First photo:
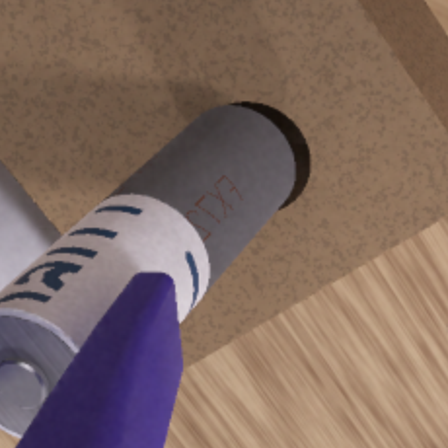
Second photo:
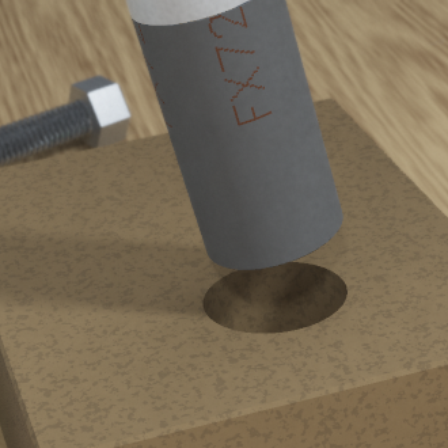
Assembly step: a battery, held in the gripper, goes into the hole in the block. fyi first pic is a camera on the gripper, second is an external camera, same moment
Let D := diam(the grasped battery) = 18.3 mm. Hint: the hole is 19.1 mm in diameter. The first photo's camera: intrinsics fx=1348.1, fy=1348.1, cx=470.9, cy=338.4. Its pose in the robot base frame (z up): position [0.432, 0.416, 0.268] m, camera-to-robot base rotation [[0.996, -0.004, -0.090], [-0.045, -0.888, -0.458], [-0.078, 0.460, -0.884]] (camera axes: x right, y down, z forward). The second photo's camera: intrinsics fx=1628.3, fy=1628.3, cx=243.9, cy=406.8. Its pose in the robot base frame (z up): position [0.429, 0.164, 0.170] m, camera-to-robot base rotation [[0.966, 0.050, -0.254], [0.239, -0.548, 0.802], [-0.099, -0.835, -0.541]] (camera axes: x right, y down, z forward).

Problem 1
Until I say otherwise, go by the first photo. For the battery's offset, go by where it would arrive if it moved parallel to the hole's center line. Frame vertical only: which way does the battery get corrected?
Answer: Toward the bottom
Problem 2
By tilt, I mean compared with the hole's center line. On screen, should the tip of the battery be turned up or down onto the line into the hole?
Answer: down
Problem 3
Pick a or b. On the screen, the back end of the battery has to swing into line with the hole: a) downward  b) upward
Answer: b
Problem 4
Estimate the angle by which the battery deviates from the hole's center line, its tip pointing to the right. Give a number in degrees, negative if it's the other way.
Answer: 9
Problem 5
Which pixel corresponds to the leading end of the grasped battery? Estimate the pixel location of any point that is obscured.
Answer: [240, 160]
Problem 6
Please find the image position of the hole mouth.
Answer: [252, 158]
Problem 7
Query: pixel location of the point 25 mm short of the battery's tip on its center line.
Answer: [172, 229]
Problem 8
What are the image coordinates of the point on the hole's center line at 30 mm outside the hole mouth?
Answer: [205, 231]
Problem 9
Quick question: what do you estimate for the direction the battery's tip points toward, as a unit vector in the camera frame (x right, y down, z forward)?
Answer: [0.24, -0.50, 0.84]
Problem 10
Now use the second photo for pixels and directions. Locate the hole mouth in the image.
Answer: [274, 296]
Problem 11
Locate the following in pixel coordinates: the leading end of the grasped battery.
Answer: [275, 234]
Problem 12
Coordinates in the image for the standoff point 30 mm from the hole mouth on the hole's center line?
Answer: [252, 80]
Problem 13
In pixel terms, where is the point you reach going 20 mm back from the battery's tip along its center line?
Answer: [233, 94]
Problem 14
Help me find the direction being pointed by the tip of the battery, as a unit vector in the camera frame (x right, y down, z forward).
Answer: [0.26, 0.81, 0.53]
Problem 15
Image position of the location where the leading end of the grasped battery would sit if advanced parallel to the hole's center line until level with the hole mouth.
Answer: [280, 287]
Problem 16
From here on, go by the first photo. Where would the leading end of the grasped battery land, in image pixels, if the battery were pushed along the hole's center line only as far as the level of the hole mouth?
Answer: [251, 144]
